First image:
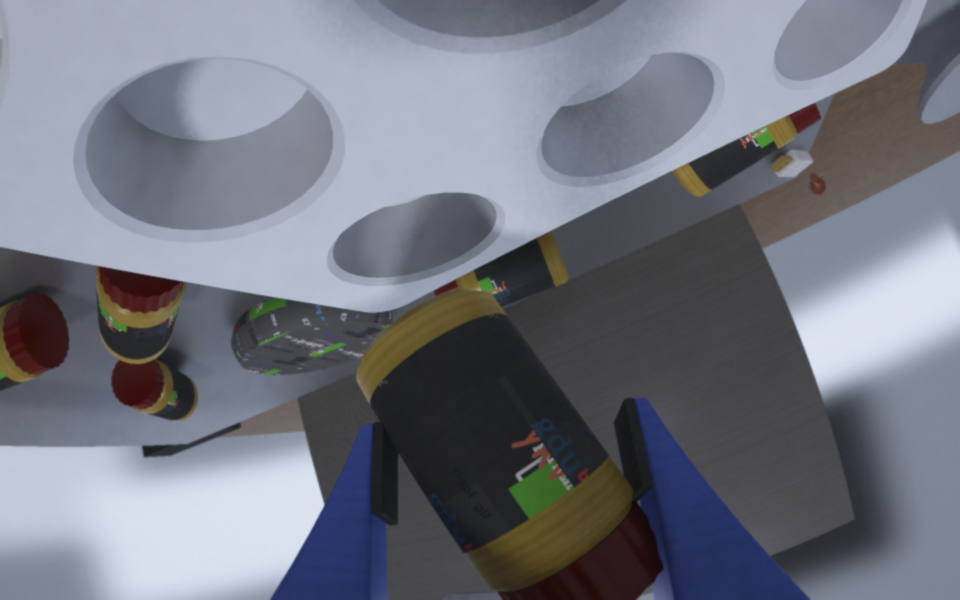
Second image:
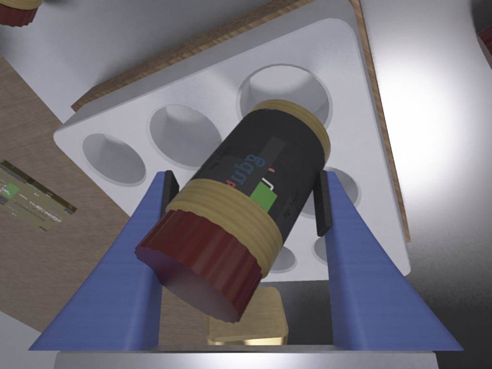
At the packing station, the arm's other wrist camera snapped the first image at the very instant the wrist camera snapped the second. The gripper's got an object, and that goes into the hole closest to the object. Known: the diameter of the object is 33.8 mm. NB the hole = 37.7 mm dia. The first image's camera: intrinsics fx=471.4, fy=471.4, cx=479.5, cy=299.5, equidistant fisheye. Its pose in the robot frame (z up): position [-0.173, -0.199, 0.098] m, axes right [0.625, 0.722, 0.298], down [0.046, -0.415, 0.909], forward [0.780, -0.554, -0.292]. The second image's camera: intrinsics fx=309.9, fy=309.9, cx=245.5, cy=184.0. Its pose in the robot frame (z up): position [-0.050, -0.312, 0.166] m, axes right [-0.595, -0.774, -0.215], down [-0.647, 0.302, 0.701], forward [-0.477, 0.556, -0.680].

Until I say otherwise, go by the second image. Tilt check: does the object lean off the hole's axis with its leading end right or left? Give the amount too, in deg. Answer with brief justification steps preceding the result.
Leading end at (287, 136)
50 mm back along its center line: (215, 242)
If it were straight, that would be at (264, 251)
The difference has a component of 50.3 px left
At about 3.69 px/mm, that's 50.3 / 3.69 = 13.6 mm
Its back end leans asin(13.6 / 50) = 16° that way, so its leading end points right
Answer: 16 deg right
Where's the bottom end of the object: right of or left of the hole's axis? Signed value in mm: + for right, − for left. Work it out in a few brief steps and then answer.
Leading end at (287, 136), hole at (282, 111)
Gap along the axis ≈ 19.4 mm
Pushed straight in, it lands at (293, 108)
Its miss has a component of 10.3 px right
Scale that way ≈ 2.41 px/mm
Offset = 10.3 / 2.41 = 4.3 mm
Answer: 4.3
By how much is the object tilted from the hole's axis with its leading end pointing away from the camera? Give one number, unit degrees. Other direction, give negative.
-6
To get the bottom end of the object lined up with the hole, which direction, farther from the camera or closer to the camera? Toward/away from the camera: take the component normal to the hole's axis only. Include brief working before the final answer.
The second image: leading end at (287, 136), hole at (282, 111)
The first image: leading end at (422, 335), hole at (417, 245)
Let g be the gap along the axis, d the offset away from the second image's camera, and s the offset to the right in the second image
s ≈ 4.3 mm
In the second image it looks 8.6 mm out along the axis: 0.54 g + 0.84 d - 0.02 s = 8.6
In the first image it looks 18.4 mm out along the axis: 0.9 g - 0.43 d - 0.02 s = 18.4
Solving: g = 19.5 mm, d = -2.2 mm
Answer: farther
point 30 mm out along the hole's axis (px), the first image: (456, 375)
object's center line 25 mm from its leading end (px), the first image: (488, 434)
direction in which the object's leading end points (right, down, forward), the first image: [-0.55, -0.76, 0.34]
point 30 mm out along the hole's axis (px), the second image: (271, 156)
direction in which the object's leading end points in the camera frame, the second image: [0.48, -0.68, 0.56]
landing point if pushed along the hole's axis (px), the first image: (400, 254)
